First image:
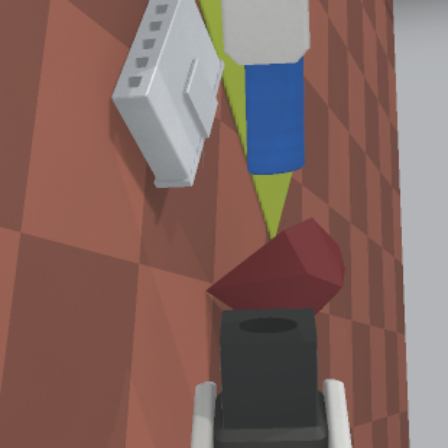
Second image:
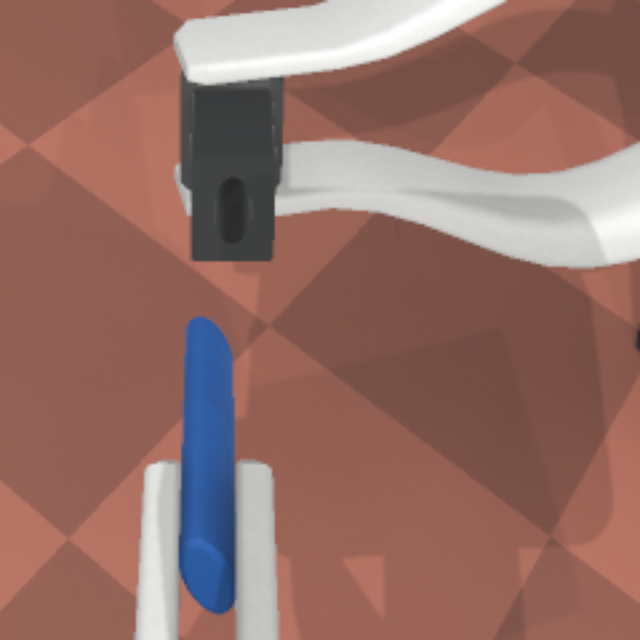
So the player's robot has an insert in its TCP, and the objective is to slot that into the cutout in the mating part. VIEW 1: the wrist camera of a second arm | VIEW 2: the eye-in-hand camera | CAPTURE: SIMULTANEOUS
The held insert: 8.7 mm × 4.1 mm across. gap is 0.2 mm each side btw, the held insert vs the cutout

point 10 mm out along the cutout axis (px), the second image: x=233, y=270
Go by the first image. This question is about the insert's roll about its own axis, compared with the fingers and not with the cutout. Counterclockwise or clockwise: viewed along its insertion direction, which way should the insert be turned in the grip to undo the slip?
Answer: It should be turned clockwise in the grip.
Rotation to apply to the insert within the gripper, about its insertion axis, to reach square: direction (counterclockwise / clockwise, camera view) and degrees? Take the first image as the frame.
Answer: clockwise, 18°
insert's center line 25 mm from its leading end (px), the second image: x=207, y=565
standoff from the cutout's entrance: 23 mm
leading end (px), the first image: x=276, y=170
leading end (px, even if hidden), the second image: x=209, y=347
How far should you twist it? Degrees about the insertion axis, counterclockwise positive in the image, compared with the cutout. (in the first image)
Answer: -18
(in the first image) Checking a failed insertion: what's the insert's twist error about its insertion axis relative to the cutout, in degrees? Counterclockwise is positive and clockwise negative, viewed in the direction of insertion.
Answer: 18°
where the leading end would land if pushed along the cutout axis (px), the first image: x=279, y=316
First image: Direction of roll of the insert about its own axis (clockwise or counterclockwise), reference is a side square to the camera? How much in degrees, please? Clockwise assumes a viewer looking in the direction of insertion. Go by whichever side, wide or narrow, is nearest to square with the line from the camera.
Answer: counterclockwise, 18°
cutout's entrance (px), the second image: x=232, y=210
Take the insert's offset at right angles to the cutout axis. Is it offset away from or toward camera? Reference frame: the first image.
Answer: Away
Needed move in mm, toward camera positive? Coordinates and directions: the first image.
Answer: 2 mm
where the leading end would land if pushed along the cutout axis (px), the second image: x=210, y=198
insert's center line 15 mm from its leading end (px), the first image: x=274, y=70
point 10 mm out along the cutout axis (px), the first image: x=266, y=263
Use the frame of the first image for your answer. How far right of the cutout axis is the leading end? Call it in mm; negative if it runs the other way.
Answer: 2
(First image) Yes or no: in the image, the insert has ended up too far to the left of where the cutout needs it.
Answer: No
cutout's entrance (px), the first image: x=268, y=325
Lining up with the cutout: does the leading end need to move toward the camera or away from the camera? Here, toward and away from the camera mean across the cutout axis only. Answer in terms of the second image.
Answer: away
